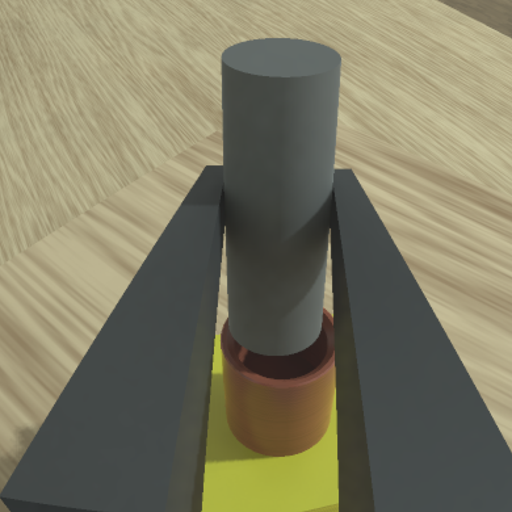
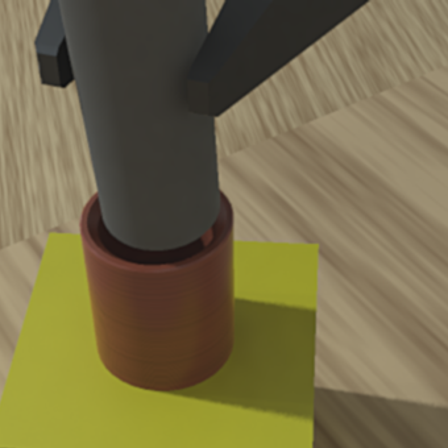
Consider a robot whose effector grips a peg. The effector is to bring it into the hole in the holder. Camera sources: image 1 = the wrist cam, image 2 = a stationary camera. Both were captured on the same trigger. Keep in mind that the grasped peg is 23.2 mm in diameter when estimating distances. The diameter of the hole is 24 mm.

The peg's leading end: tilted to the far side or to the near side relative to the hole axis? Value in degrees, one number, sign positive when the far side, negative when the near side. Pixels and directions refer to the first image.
-7
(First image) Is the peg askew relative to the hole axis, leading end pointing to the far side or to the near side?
near side
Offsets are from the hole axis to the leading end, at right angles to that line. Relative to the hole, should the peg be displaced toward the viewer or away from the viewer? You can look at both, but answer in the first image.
Toward the viewer
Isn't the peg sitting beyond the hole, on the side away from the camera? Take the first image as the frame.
Yes
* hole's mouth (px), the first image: [281, 337]
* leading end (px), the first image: [275, 322]
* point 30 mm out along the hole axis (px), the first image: [284, 251]
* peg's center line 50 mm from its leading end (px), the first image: [279, 143]
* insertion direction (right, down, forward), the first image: [-0.02, 0.80, 0.60]
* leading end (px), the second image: [160, 205]
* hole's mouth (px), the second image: [156, 217]
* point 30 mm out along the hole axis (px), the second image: [147, 90]
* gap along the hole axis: 4 mm
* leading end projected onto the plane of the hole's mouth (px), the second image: [162, 222]
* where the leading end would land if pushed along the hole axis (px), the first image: [274, 333]
